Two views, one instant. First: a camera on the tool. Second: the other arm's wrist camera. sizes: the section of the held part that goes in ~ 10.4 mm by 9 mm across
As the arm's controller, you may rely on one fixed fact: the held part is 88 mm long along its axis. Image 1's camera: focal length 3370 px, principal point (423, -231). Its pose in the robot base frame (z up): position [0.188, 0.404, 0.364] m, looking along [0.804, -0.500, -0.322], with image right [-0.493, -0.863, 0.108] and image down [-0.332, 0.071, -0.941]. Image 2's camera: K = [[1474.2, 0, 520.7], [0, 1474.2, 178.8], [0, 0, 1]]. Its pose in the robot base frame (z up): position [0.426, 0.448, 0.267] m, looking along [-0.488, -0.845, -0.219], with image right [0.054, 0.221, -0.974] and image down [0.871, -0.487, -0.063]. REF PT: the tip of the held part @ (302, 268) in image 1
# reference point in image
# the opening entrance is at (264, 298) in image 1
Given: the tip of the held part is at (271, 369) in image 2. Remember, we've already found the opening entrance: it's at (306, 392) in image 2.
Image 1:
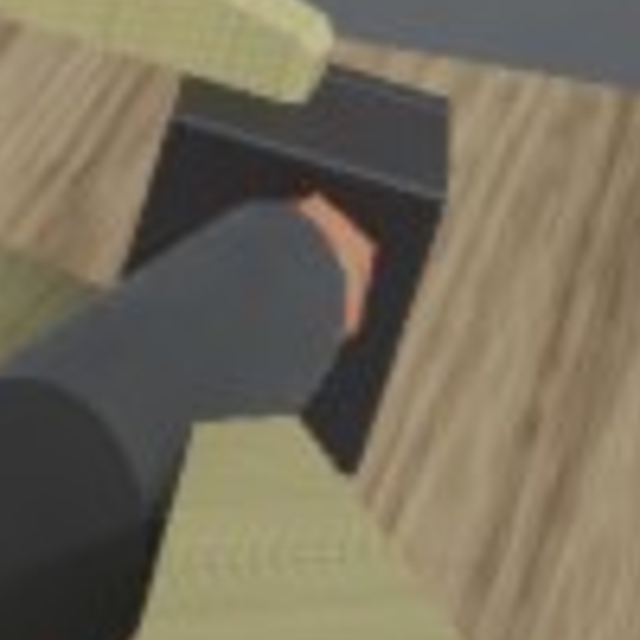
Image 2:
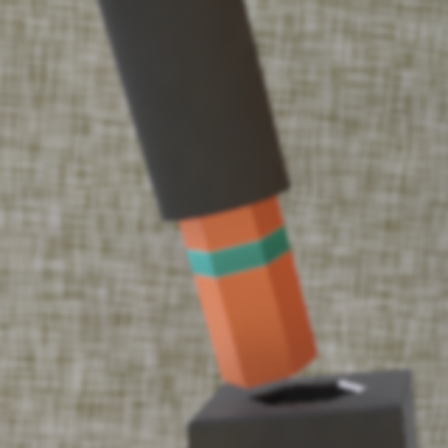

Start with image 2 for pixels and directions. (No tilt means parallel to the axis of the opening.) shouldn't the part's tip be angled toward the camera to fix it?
yes

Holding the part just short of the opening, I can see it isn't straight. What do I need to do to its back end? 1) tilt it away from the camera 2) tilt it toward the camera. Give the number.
1

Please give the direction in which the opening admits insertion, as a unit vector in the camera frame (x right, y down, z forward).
[0.07, 1.00, 0.06]

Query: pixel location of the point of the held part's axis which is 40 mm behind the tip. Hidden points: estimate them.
(172, 3)

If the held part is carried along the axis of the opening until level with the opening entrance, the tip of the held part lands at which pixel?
(273, 392)

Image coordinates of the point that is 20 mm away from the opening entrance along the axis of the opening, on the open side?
(290, 205)

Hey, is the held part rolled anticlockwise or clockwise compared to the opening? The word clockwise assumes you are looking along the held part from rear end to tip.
anticlockwise

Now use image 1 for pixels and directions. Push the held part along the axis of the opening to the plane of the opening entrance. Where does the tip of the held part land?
(304, 256)

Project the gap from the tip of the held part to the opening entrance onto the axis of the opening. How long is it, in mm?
2.4 mm

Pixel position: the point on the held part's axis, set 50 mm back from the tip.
(166, 399)

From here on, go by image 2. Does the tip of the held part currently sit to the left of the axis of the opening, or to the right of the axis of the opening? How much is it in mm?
left, 3.4 mm

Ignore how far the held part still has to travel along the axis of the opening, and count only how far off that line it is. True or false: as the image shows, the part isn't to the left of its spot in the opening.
False

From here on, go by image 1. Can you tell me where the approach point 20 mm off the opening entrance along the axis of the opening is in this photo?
(244, 404)

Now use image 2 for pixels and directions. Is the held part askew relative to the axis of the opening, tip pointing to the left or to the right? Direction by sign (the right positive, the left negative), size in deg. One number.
+10

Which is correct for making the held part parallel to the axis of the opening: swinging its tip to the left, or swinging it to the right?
left

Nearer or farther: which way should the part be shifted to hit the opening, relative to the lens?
Nearer

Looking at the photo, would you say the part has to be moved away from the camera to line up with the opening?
No
